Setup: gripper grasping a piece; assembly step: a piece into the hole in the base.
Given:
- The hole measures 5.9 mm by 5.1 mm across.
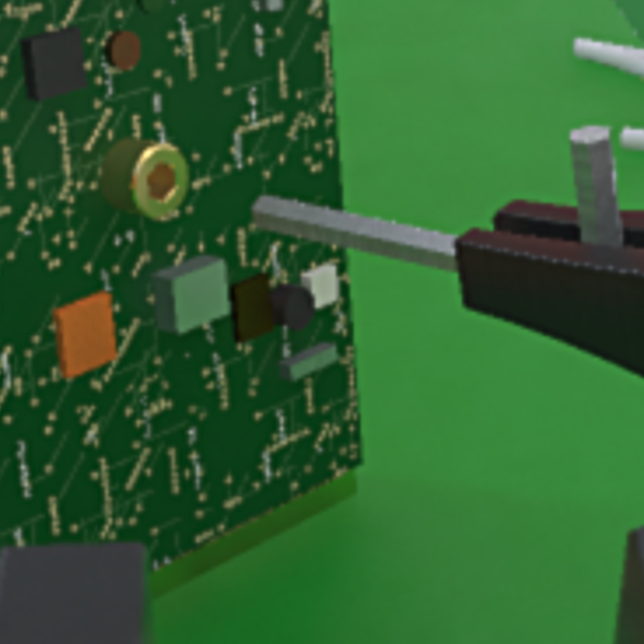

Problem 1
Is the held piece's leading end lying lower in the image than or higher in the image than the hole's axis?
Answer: lower

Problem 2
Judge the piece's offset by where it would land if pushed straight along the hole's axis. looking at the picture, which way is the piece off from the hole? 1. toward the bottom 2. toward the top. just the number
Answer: 1

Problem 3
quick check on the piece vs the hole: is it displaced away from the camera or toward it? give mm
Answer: away from the camera, 10.9 mm

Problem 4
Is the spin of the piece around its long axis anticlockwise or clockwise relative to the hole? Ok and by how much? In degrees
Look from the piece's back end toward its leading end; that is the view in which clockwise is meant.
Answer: Unclear from this view: somewhere between 1° anticlockwise and 31° anticlockwise. A closer look or another angle would help.

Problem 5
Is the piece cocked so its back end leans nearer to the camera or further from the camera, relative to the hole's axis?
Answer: further
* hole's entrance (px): (162, 182)
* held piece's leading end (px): (262, 211)
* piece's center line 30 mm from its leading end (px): (425, 247)
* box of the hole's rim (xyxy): [148, 162, 176, 201]
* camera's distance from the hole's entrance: 28.8 cm
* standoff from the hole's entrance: 10.3 mm
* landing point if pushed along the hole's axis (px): (214, 200)
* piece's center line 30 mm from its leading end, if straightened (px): (419, 247)
